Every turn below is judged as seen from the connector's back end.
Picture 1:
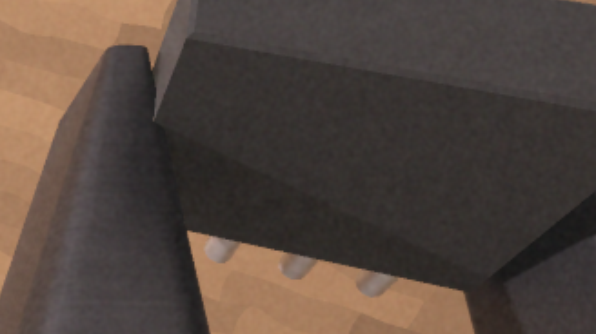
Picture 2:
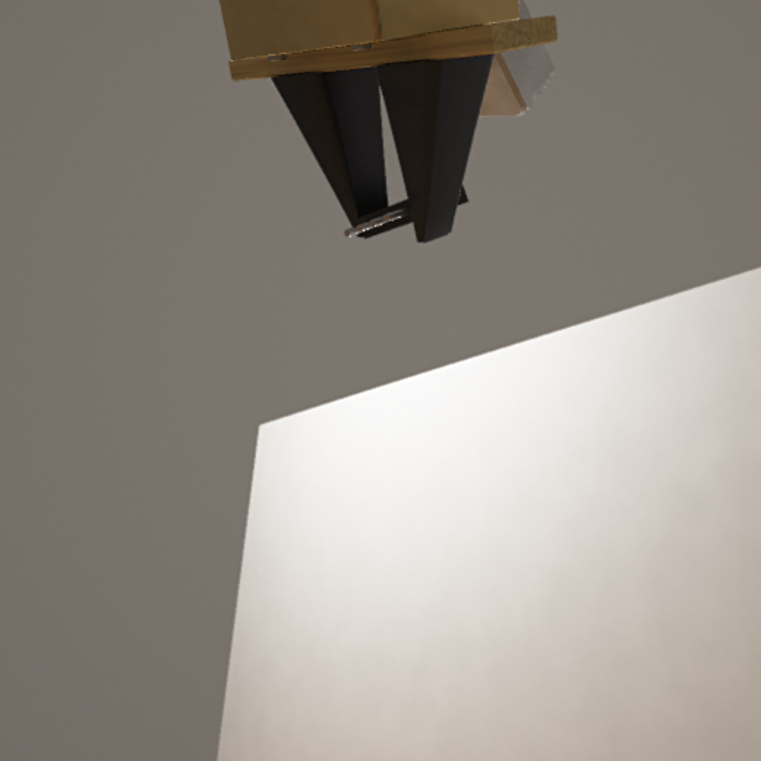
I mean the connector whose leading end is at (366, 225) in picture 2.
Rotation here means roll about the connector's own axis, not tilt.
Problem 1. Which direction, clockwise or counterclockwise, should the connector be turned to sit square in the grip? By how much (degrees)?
16 deg counterclockwise

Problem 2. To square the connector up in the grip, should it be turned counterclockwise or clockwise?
counterclockwise
